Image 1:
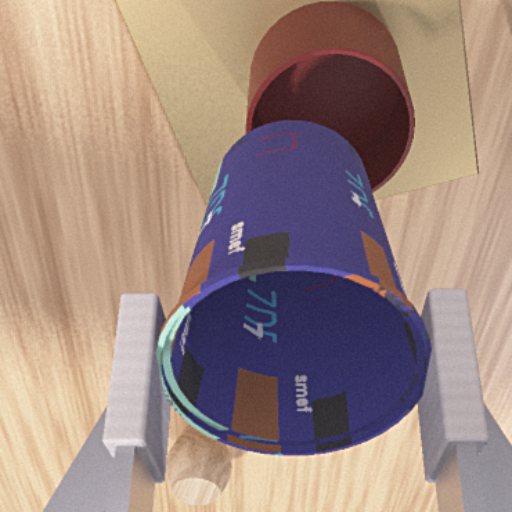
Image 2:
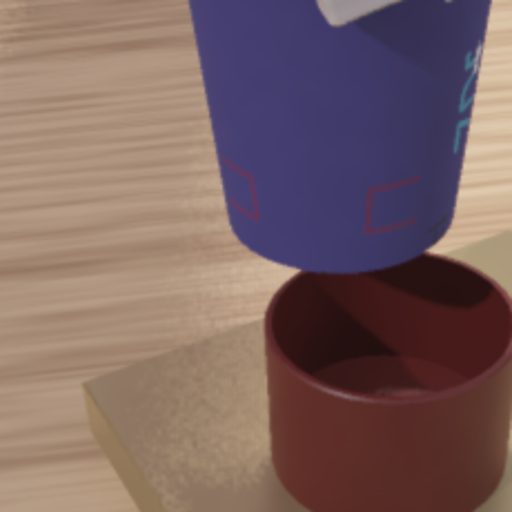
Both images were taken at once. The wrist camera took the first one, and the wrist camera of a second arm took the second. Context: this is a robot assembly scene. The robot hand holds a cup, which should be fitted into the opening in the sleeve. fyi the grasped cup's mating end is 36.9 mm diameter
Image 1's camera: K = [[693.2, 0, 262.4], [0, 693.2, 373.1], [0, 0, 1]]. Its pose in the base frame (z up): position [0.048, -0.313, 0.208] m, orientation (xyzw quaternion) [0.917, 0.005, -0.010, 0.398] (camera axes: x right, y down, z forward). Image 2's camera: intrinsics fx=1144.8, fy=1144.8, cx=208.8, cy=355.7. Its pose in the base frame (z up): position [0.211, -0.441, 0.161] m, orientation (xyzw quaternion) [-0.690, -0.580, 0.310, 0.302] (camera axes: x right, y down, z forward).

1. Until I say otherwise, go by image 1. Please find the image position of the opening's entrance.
(329, 134)

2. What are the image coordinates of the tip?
(290, 192)

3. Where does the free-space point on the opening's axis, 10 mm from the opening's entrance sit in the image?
(331, 154)

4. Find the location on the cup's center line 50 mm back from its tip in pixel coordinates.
(292, 333)

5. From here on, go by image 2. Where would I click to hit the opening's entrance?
(390, 317)

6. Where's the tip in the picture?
(340, 208)

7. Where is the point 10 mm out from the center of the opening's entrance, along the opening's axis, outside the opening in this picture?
(392, 268)

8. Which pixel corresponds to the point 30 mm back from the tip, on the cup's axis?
(339, 35)

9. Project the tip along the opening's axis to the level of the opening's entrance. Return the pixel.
(340, 290)

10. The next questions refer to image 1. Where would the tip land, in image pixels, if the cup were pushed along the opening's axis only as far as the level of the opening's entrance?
(290, 156)

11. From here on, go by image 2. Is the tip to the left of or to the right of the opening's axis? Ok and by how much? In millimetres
Left, 8.5 mm

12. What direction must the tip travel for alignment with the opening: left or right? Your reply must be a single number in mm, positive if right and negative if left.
8.5

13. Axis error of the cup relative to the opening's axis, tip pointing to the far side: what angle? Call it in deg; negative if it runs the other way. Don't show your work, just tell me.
0.0

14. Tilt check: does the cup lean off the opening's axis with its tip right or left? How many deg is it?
0.0°

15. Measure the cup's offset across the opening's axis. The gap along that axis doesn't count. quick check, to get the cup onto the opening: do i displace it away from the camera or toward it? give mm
toward the camera, 7.8 mm
